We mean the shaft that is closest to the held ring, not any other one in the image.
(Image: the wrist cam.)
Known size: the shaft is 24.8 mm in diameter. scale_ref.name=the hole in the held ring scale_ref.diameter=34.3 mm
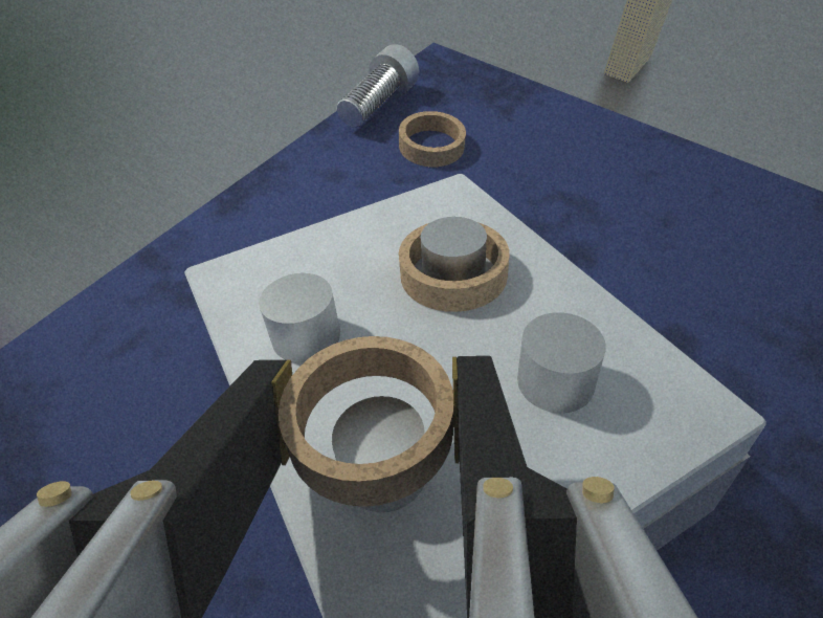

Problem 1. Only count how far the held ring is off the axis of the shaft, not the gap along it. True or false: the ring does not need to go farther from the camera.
False
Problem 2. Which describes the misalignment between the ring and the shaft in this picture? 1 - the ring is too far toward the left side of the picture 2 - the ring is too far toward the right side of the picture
1
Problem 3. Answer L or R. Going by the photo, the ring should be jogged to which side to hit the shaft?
R
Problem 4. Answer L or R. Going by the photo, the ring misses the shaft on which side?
L
